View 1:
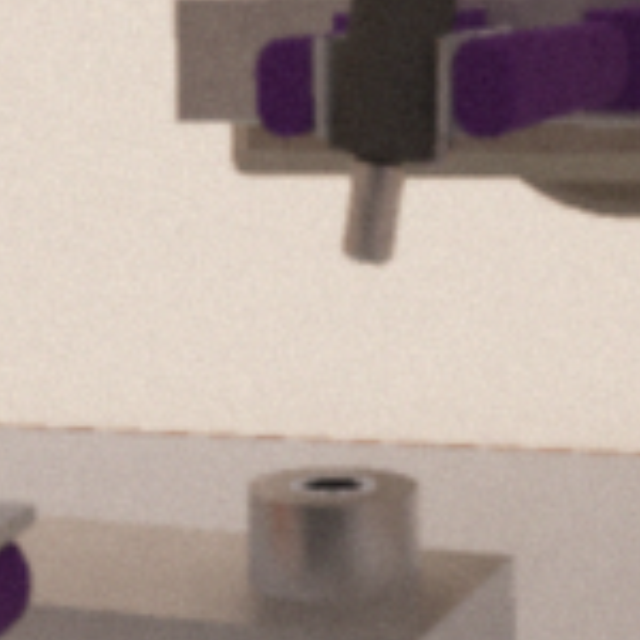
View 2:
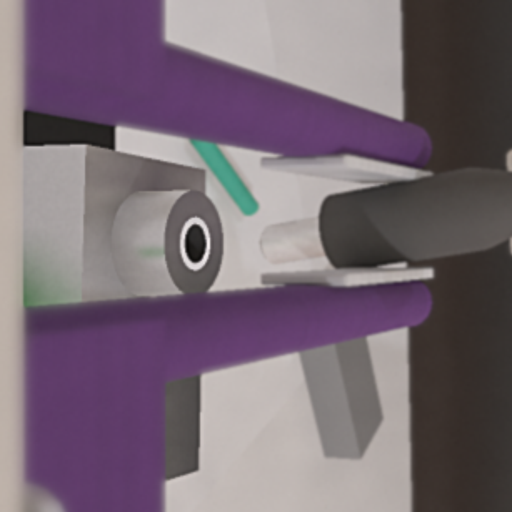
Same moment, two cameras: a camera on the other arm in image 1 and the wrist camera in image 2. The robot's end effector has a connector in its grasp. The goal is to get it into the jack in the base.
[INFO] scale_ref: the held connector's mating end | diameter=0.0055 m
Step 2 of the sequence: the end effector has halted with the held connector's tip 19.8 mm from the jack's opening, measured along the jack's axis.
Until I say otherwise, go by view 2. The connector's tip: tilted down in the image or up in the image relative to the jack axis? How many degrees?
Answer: down, 9°

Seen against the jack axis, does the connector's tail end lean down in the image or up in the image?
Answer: up
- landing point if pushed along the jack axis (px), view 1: (369, 456)

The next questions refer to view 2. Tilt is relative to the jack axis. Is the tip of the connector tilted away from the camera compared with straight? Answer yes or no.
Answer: yes
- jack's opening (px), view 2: (195, 243)

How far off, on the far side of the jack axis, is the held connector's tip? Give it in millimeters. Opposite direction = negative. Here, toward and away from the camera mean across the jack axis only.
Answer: -13.6
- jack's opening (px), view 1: (332, 485)
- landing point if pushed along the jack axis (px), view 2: (142, 245)
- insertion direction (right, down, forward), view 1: [0.02, 1.00, 0.01]
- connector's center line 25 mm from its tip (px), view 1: (401, 19)
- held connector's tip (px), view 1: (365, 262)
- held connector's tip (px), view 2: (267, 245)
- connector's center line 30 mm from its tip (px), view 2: (470, 210)
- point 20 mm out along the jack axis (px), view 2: (312, 243)
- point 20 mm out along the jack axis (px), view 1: (328, 278)
